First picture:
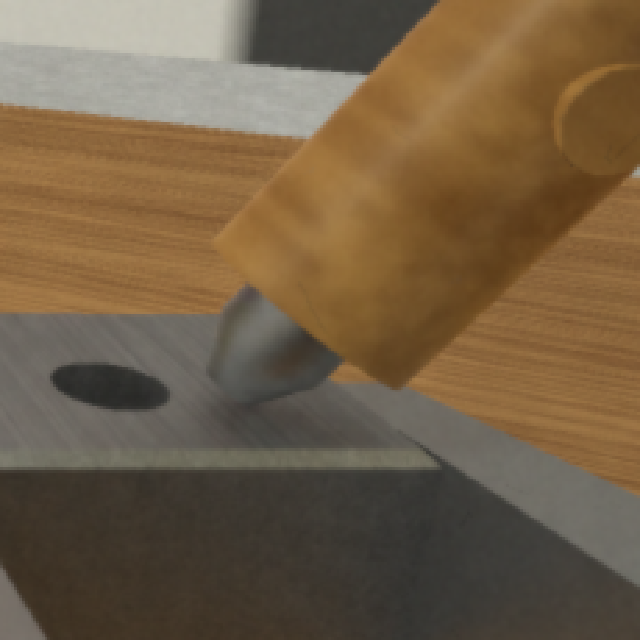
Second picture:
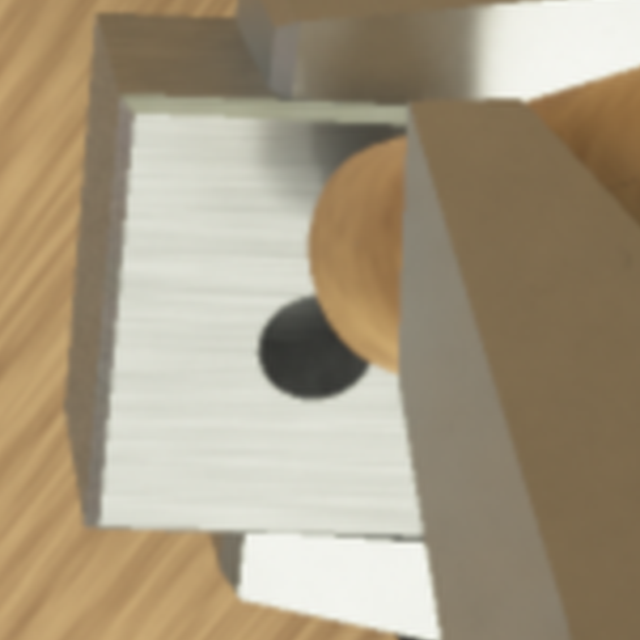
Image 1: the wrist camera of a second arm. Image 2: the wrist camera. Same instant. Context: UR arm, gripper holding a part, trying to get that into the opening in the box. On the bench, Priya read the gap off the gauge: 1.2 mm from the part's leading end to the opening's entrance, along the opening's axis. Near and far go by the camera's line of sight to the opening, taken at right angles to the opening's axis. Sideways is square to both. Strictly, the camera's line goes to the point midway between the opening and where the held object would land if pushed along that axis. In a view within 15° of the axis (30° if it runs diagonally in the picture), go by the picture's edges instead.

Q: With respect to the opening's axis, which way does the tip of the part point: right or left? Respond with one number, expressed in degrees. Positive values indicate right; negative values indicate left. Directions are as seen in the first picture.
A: -33
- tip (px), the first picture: (227, 387)
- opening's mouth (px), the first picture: (109, 385)
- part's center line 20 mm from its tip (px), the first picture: (436, 179)
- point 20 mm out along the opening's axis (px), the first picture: (140, 128)
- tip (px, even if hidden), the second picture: (372, 264)
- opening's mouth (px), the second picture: (316, 348)
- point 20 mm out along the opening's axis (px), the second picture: (390, 526)
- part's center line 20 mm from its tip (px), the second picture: (503, 244)
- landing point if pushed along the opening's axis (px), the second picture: (368, 256)
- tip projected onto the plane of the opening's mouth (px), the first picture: (225, 403)
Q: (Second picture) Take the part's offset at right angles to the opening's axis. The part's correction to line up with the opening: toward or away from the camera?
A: Away
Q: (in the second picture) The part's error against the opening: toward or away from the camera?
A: Toward
